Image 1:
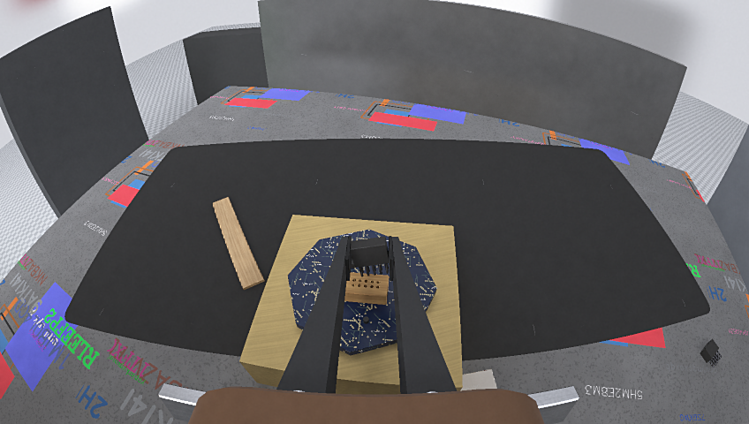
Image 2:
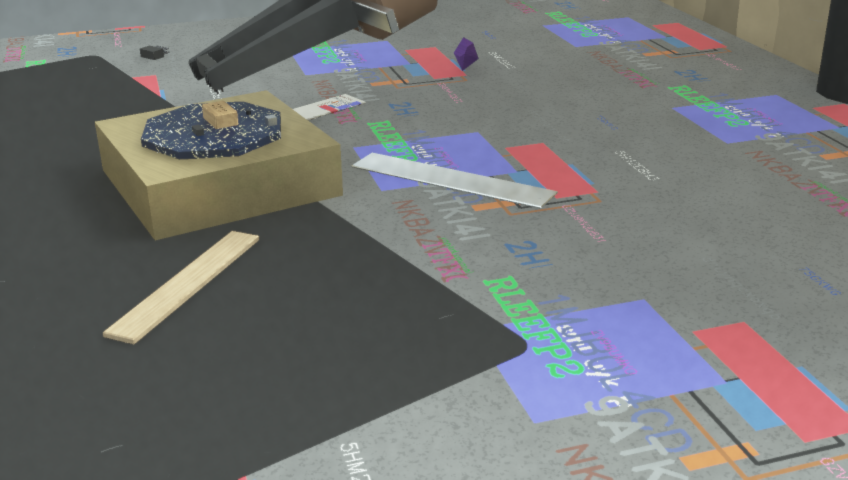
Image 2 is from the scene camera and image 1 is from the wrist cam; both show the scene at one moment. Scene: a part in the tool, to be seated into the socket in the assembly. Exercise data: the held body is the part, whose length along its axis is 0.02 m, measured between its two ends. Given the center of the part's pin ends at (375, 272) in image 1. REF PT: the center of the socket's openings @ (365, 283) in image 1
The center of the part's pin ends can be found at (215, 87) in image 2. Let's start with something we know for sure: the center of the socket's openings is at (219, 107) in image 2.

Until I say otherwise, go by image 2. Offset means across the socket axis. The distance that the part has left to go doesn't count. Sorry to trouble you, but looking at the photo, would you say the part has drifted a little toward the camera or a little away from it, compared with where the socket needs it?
away
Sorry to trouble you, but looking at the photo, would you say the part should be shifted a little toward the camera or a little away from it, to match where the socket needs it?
toward
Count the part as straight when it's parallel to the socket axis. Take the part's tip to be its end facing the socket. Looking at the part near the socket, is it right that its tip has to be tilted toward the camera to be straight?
Yes
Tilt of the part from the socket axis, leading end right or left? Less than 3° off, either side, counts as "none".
right
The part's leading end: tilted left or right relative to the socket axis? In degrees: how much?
right, 8°
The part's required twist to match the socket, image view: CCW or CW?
CW
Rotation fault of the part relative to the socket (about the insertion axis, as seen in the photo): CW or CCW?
CCW
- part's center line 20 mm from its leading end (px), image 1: (367, 242)
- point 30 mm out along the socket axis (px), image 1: (364, 249)
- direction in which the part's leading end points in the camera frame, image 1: [0.19, 0.86, 0.47]
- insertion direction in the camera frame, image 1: [0.00, 0.74, 0.67]
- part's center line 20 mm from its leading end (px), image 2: (207, 61)
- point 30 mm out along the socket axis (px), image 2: (214, 62)
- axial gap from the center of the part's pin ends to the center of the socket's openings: 12 mm
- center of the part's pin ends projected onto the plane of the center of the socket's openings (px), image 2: (217, 105)
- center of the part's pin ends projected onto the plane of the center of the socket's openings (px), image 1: (374, 285)
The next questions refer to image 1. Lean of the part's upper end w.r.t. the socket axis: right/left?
left
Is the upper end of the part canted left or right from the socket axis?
left
